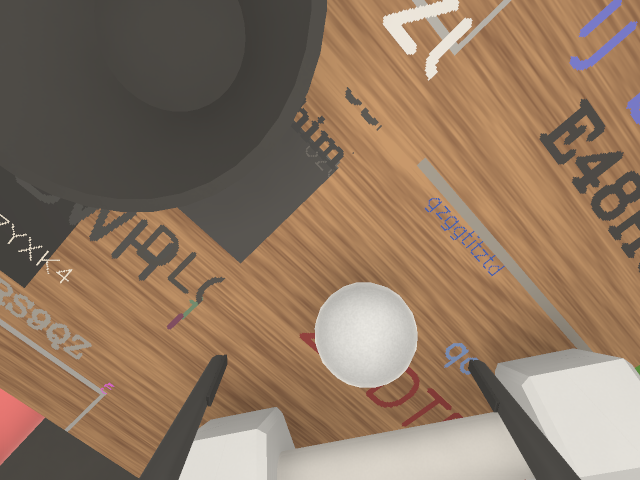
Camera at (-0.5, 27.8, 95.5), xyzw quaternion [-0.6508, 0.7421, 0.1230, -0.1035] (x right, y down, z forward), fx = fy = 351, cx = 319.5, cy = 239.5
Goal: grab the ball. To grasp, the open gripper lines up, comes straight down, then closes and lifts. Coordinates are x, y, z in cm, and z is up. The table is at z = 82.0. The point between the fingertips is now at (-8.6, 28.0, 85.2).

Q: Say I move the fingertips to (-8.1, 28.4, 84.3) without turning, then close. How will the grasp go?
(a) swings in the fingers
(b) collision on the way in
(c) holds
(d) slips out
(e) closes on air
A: c

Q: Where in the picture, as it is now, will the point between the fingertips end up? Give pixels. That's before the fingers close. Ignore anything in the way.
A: (334, 338)
